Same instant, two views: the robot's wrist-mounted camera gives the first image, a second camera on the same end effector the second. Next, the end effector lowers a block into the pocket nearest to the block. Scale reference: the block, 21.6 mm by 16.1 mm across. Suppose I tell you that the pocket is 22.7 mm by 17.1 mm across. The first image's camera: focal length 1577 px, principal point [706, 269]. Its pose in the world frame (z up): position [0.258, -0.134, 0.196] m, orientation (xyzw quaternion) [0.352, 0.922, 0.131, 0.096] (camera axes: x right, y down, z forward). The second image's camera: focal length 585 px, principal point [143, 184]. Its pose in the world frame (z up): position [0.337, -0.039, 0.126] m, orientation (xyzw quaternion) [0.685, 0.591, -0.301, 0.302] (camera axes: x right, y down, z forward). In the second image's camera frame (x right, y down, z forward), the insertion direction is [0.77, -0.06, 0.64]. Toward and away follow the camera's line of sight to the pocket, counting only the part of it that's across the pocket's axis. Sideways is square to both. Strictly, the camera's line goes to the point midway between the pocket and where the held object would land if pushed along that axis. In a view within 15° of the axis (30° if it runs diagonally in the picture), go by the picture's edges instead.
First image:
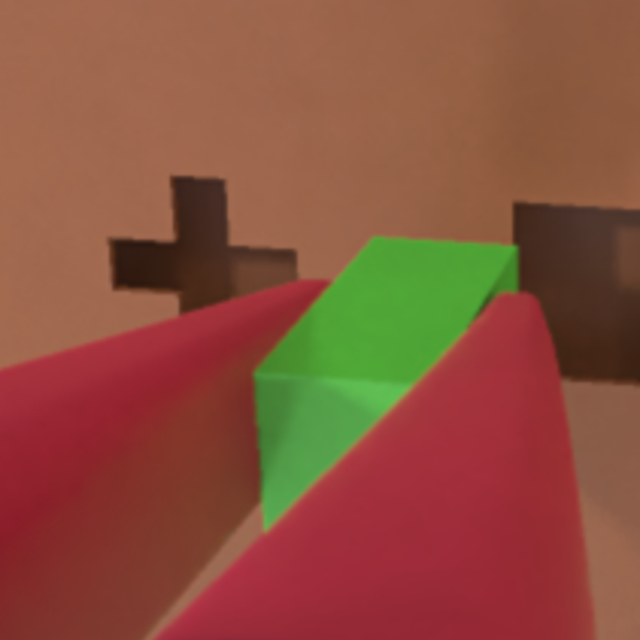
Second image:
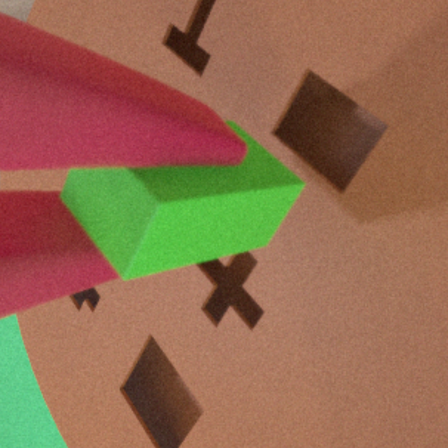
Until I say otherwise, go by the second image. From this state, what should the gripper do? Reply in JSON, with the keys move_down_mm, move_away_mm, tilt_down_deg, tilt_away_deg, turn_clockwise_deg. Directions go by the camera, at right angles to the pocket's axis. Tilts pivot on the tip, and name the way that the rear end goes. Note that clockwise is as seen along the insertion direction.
{"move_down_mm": -10.2, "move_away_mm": -8.0, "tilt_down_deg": -1, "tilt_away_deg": 2, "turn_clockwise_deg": 0}
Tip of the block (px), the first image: [447, 330]
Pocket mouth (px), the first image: [582, 295]
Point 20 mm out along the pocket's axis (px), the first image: [553, 355]
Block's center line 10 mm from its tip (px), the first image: [425, 366]
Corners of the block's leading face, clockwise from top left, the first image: [374, 235], [517, 245], [518, 422], [381, 412]
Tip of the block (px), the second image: [249, 181]
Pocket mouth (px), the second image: [324, 130]
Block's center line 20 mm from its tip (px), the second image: [181, 190]
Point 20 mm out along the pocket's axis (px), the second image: [263, 129]
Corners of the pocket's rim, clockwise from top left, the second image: [307, 67], [388, 126], [341, 195], [270, 133]
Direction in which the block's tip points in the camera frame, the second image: [0.75, -0.08, 0.66]
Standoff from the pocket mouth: 15.1 mm
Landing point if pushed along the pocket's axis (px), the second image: [294, 178]
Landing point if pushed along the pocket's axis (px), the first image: [477, 288]
